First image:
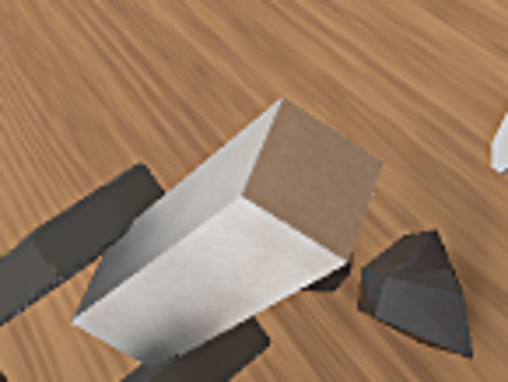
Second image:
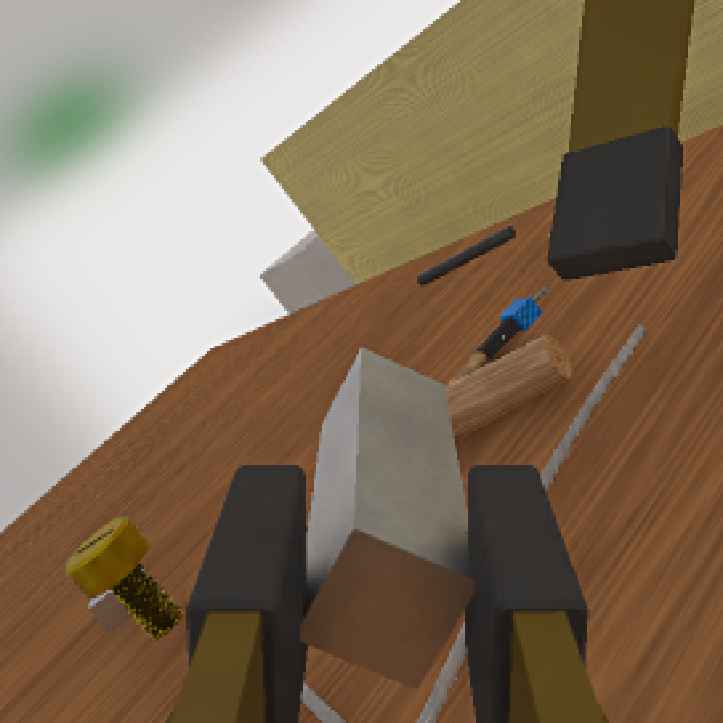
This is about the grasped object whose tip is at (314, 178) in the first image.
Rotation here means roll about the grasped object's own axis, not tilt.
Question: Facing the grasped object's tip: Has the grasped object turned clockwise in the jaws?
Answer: No
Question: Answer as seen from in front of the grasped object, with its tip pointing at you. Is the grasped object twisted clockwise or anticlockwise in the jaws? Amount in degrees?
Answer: Anticlockwise, 26°
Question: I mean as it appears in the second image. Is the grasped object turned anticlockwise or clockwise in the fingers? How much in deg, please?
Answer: Clockwise, 26°
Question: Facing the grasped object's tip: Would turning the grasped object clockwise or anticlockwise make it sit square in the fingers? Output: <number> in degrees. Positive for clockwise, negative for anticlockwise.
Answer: 26
